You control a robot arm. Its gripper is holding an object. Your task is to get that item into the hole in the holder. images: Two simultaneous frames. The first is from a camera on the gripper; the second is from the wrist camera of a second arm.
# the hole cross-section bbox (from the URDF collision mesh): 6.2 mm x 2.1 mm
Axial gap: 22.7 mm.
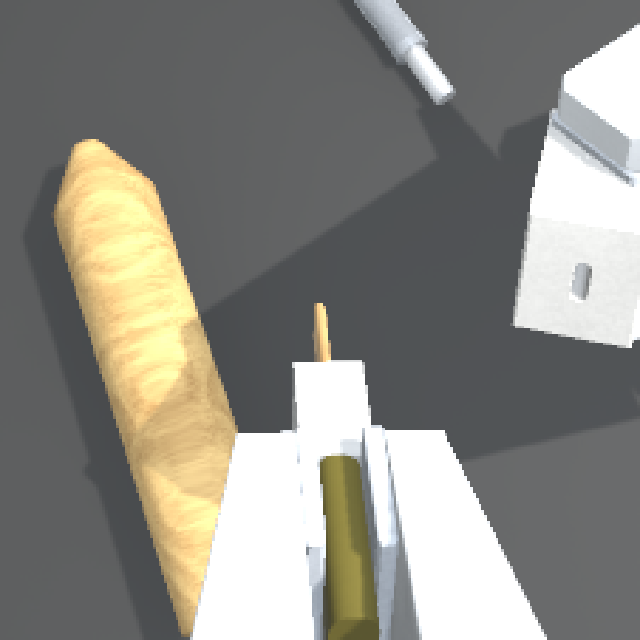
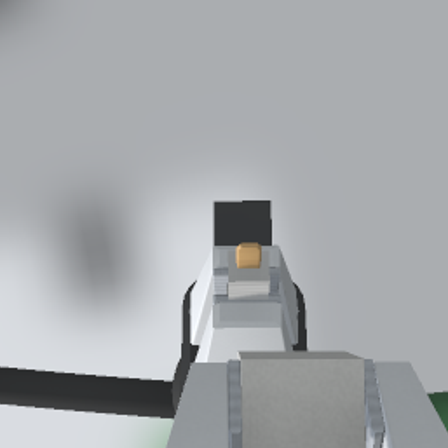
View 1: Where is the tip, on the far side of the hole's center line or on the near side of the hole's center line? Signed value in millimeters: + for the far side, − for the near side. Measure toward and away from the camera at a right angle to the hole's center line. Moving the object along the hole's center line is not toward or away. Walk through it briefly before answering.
Tip at (318, 314), hole at (580, 282)
Gap along the axis ≈ 22.7 mm
Pushed straight in, it lands at (361, 201)
Its miss has a component of 21.2 px to the near side
Scale that way ≈ 6.05 px/mm
Offset = 21.2 / 6.05 = 3.5 mm
=> -3.5

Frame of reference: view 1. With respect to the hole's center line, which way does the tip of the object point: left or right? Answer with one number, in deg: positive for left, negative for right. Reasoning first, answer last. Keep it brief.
Tip at (318, 314)
30 mm back along its center line: (339, 515)
If it were straight, that would be at (247, 502)
The difference has a component of 91.7 px right
At about 9.83 px/mm, that's 91.7 / 9.83 = 9.3 mm
Its back end leans asin(9.3 / 30) = 18° that way, so its tip points left
=> +18
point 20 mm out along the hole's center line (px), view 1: (562, 389)
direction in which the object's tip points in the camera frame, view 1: [0.00, -0.62, 0.79]
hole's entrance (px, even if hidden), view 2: (291, 393)
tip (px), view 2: (249, 245)
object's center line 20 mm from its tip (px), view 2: (248, 276)
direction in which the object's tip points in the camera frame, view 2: [-0.03, -0.41, -0.91]
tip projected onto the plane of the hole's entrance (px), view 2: (253, 237)

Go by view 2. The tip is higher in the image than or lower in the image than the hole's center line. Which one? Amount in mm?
28.8 mm higher

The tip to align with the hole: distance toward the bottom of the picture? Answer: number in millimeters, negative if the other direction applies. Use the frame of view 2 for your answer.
+28.8

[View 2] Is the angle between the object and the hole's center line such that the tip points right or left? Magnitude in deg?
1° left
